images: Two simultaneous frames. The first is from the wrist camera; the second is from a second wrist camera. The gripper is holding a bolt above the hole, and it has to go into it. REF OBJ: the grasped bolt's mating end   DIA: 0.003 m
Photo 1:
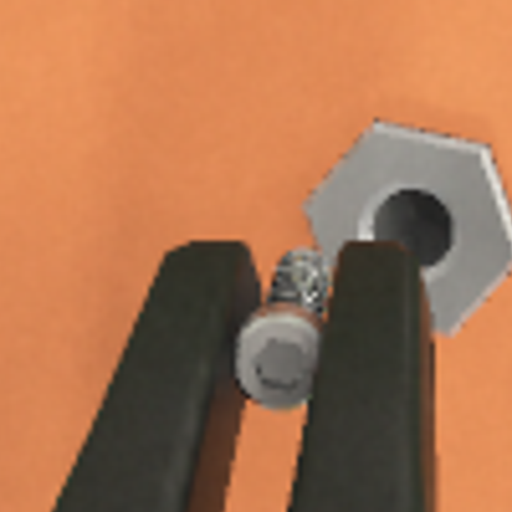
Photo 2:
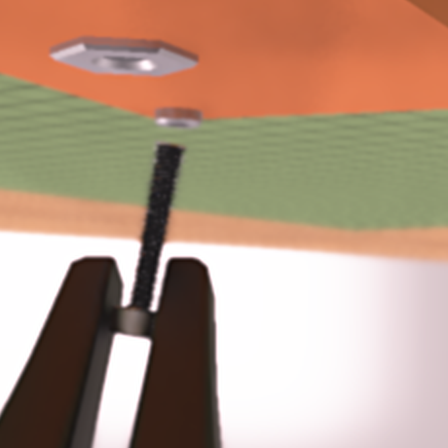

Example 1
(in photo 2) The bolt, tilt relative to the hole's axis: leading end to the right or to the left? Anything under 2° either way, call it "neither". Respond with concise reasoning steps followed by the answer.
Leading end at (171, 144)
10 mm back along its center line: (149, 256)
If it were straight, that would be at (169, 258)
The difference has a component of 19.5 px to the left
At about 11.68 px/mm, that's 19.5 / 11.68 = 1.7 mm
Its tail end leans asin(1.7 / 10) = 10° that way, so its leading end points to the right
So: Right
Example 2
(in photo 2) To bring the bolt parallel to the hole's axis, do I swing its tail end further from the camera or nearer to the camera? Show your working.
If it were straight, the bolt would be seen about 82° from end-on
It's seen about 86° from end-on
Its tail end leans 86 - 82 = 4° further from the camera, so its leading end points nearer to the camera
So: Nearer
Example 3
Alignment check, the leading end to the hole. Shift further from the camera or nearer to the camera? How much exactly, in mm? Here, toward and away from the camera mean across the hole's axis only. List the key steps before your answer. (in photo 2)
Photo 2: leading end at (171, 144), hole at (124, 63)
Photo 1: leading end at (302, 274), hole at (410, 232)
Let g be the gap along the axis, d the offset away from photo 2's camera, and s the offset to the right in photo 2
s ≈ 4.1 mm
In photo 2 it looks 6.7 mm out along the axis: 0.98 g + 0.19 d = 6.7
In photo 1 it looks 5.2 mm out along the axis: 0.31 g - 0.85 d + 0.41 s = 5.2
Solving: g = 7.1 mm, d = -1.5 mm
So: 1.5 mm further
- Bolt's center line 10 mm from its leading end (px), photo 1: (290, 324)
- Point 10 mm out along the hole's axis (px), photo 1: (372, 280)
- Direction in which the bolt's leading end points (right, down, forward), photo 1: [-0.15, -0.29, 0.95]
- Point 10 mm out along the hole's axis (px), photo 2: (122, 177)
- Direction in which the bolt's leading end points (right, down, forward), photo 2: [0.19, -0.98, -0.02]
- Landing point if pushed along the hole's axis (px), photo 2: (172, 62)
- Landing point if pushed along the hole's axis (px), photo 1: (333, 240)
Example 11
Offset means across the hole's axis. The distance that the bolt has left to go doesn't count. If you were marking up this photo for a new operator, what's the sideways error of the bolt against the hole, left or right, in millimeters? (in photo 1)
Left, 4.4 mm
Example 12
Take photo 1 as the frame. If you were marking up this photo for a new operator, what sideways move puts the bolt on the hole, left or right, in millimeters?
Right, 4.4 mm
